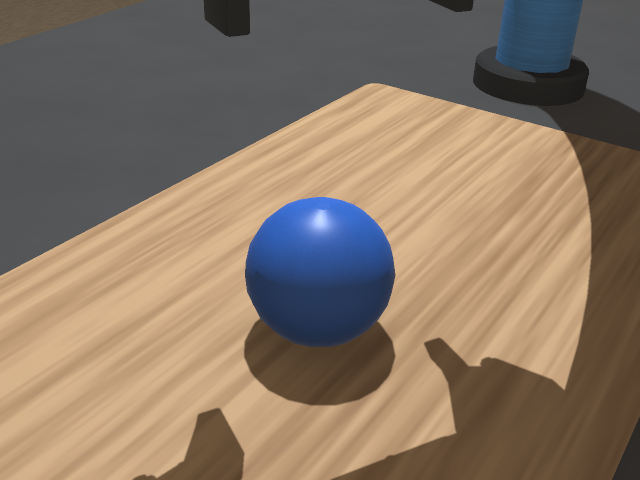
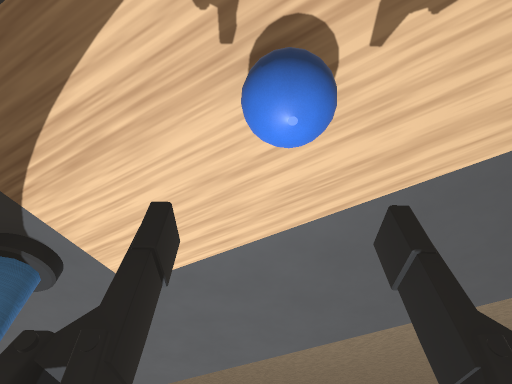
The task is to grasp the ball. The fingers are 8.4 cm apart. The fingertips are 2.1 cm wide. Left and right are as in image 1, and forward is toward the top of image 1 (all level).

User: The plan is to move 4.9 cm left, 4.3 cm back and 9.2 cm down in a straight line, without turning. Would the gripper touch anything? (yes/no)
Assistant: yes
